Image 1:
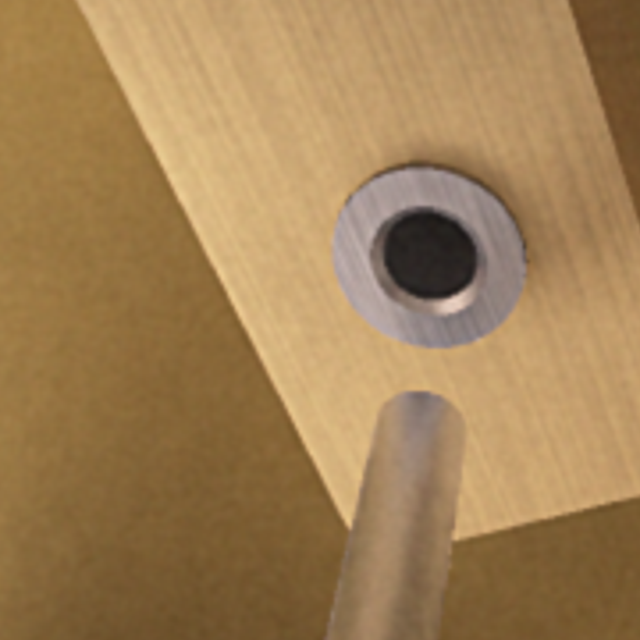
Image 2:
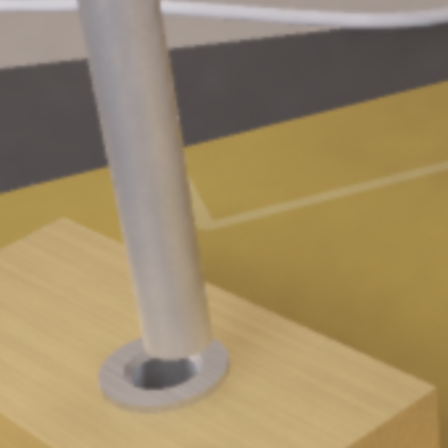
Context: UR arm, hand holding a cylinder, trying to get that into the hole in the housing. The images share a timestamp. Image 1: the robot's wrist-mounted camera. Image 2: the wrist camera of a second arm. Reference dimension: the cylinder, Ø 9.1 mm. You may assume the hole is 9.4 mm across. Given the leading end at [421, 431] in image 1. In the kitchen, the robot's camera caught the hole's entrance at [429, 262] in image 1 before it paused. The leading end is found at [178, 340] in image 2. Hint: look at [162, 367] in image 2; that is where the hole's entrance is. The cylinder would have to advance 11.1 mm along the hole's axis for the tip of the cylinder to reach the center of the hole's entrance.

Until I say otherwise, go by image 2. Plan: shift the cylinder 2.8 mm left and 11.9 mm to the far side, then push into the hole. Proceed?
Yes. It's already straight, so go ahead.

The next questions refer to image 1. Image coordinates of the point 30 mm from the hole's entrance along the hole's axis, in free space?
[391, 428]

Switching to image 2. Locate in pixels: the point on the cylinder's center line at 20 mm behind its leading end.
[153, 200]

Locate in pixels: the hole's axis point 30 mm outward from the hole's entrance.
[124, 173]

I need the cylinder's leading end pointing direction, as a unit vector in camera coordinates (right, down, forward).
[0.17, 0.77, 0.62]

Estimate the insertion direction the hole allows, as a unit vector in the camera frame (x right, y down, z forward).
[0.18, 0.76, 0.63]

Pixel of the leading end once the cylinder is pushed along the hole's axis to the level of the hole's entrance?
[191, 409]

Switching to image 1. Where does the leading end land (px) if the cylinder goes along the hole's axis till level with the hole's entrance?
[433, 372]
